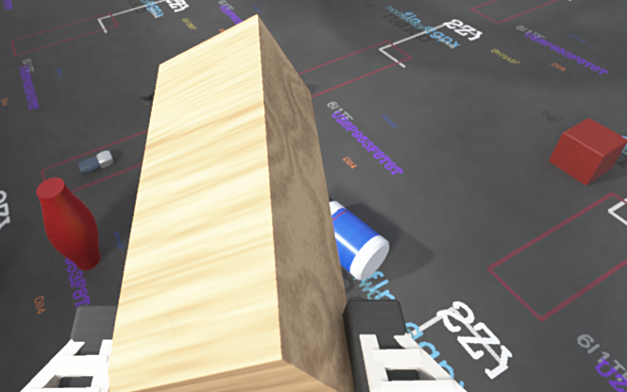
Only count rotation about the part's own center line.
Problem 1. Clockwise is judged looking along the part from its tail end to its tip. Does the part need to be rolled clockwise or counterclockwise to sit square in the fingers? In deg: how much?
Clockwise, 31 degrees
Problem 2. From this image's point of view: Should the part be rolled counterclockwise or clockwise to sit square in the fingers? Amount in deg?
Clockwise, 31 degrees
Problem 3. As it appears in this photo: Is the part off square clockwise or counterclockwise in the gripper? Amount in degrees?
Counterclockwise, 31 degrees
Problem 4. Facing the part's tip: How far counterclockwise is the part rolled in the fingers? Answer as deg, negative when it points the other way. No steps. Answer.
-31
